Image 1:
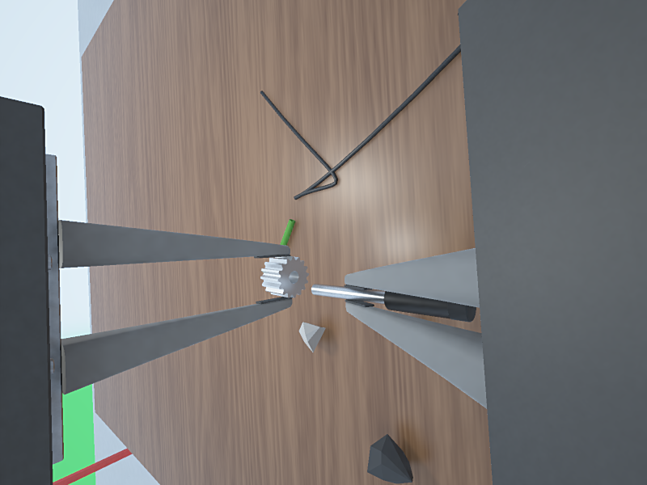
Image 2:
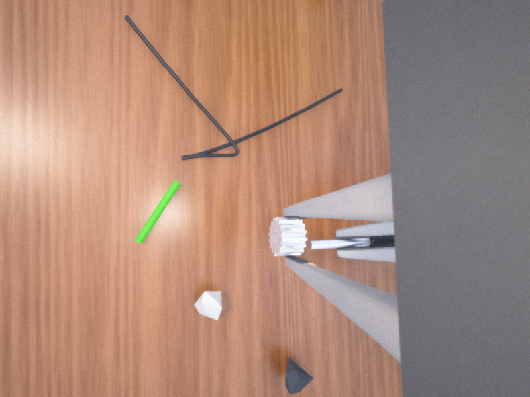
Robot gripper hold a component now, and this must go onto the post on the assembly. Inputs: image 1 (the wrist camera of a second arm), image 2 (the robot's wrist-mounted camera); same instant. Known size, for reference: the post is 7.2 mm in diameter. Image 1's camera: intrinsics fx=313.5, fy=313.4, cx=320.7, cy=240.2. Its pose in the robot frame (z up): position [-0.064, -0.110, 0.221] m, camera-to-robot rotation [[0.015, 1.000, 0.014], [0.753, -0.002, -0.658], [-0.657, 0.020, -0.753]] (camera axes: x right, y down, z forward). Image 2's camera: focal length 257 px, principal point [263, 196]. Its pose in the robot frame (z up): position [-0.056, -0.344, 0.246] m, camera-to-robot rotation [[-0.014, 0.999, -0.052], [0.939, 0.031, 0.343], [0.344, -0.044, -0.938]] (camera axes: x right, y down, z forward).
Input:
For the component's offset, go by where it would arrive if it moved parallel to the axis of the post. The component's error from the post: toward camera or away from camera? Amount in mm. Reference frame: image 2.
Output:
Toward camera, 7.5 mm.

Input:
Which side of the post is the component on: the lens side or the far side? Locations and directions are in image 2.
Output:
the lens side

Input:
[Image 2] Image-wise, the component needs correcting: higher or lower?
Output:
Lower

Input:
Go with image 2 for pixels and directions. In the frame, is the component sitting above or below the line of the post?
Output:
Above

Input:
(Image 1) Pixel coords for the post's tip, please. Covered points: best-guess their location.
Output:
[315, 289]

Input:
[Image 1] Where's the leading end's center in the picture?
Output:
[294, 277]

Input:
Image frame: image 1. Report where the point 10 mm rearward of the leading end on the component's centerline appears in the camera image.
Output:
[284, 275]

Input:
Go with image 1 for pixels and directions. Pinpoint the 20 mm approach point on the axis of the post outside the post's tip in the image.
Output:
[294, 286]

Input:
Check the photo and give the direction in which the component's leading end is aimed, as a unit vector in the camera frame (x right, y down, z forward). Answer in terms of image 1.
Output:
[0.73, 0.01, -0.68]

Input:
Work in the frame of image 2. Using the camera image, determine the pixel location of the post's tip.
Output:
[309, 245]

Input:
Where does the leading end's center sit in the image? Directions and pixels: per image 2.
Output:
[298, 236]

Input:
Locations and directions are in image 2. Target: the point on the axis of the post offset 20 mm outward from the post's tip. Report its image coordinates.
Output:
[285, 246]

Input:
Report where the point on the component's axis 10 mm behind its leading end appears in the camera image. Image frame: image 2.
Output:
[285, 236]

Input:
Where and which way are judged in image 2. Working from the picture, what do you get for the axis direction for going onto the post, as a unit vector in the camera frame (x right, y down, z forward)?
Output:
[0.95, 0.01, 0.31]

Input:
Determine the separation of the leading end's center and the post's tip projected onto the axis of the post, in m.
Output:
0.0126

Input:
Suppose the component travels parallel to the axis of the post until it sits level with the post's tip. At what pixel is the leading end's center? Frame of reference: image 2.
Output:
[313, 235]

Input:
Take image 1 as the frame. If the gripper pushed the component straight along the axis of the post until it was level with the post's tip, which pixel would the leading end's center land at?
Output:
[307, 278]
